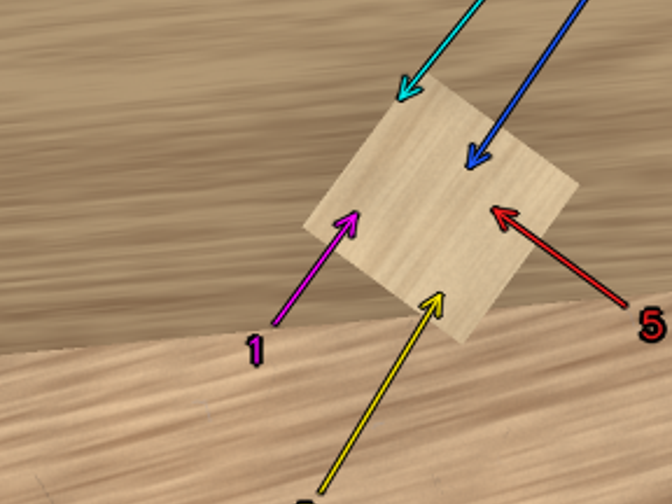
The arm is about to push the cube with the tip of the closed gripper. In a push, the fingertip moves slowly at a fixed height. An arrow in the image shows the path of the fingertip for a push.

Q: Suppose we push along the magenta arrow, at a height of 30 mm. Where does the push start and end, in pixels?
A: From (274, 323) to (355, 215)

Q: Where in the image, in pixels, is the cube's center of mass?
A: (438, 209)

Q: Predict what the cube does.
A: It slides, and turns clockwise by about 25° (seen from above).
